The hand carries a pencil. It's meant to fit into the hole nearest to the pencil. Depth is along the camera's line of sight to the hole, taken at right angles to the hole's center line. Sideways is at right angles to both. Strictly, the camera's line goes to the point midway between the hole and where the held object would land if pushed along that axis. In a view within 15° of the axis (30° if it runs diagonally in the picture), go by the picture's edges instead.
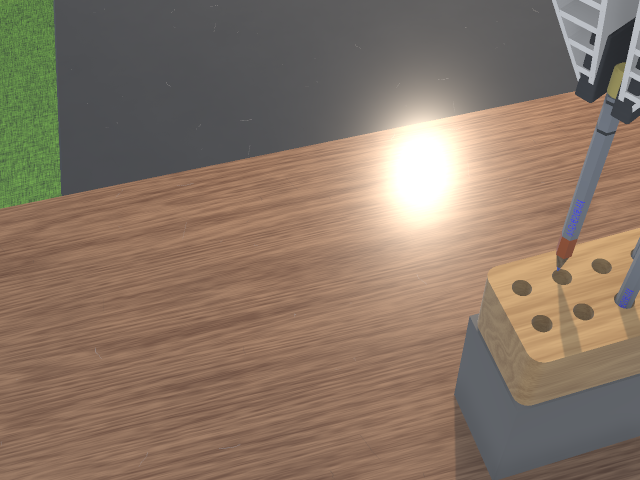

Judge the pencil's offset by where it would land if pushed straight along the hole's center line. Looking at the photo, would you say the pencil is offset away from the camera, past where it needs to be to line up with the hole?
Yes
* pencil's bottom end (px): (557, 270)
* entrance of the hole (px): (562, 276)
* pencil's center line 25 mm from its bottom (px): (569, 235)
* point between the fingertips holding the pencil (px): (618, 96)
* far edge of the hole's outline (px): (564, 269)
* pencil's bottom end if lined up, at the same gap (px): (562, 274)
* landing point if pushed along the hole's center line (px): (556, 273)
